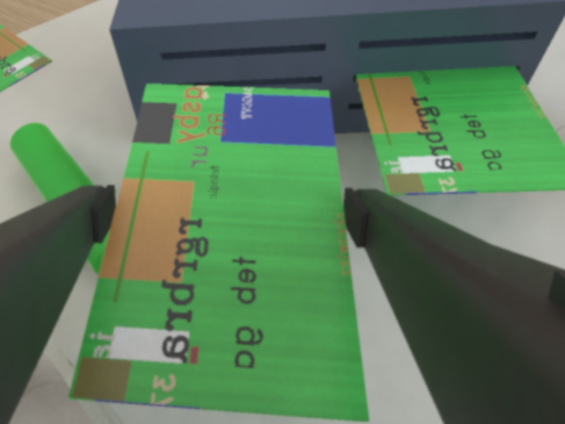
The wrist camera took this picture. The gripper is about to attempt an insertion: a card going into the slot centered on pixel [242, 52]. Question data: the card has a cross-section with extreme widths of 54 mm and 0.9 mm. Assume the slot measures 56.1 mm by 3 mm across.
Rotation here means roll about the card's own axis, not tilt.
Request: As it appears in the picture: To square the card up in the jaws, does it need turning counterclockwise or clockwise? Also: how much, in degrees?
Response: 0 degrees
